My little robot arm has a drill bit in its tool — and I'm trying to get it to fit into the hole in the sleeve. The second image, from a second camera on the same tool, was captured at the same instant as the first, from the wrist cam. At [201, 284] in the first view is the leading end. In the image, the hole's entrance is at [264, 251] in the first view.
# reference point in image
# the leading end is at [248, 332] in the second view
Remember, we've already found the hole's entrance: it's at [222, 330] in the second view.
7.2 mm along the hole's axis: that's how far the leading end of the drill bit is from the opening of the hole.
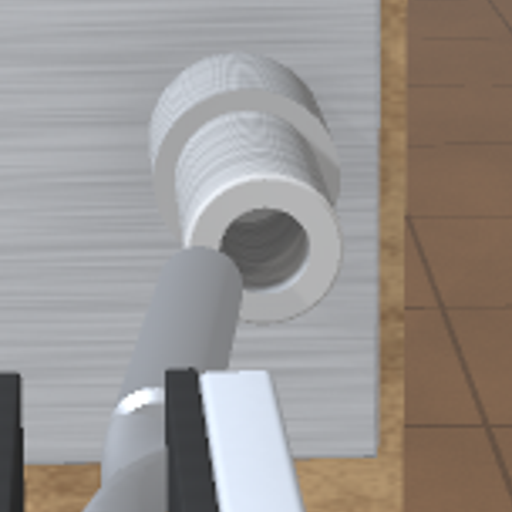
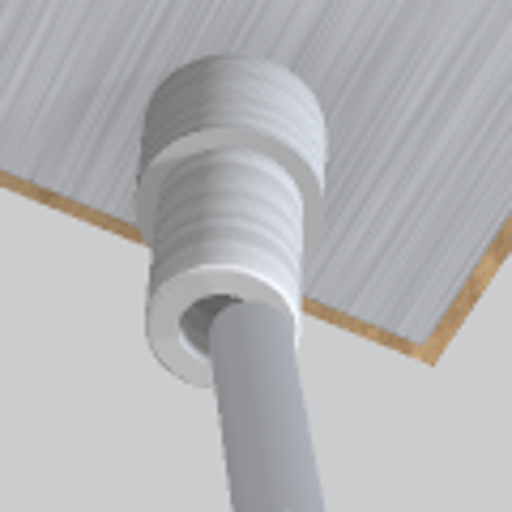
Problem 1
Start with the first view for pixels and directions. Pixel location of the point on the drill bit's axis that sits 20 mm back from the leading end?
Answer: [176, 375]
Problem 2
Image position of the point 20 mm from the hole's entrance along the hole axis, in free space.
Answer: [289, 347]
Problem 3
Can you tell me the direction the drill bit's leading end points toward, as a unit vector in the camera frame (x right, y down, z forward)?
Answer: [0.15, -0.15, 0.98]
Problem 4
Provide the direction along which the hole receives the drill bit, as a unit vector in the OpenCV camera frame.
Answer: [0.00, -0.20, 0.98]
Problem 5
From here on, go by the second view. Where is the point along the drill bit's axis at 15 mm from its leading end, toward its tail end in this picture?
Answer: [265, 430]
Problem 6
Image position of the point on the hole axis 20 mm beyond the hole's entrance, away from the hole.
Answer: [213, 479]
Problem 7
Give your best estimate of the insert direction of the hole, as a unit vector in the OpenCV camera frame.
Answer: [0.00, -0.65, 0.76]
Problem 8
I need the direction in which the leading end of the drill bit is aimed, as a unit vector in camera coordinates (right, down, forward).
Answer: [-0.11, -0.56, 0.82]
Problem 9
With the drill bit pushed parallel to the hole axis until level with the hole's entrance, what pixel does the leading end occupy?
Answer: [251, 282]
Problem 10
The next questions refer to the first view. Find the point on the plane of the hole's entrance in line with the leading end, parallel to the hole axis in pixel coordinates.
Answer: [196, 252]
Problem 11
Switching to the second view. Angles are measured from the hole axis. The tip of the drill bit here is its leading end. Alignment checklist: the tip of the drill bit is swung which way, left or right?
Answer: left
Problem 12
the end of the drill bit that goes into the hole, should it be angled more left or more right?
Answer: right
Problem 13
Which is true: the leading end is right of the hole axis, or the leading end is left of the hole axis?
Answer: right
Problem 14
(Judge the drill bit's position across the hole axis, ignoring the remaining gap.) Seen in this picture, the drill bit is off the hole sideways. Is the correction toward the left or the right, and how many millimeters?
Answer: Toward the left, 2.2 mm
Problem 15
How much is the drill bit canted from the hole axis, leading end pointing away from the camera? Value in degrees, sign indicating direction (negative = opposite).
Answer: 6.4
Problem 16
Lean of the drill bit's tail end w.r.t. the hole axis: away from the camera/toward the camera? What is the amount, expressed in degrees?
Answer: 6.4° toward
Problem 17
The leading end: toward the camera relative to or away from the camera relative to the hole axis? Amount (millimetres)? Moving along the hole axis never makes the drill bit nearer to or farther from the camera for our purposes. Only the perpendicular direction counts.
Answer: 5.2 mm toward
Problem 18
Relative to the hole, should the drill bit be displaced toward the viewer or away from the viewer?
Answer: Away from the viewer
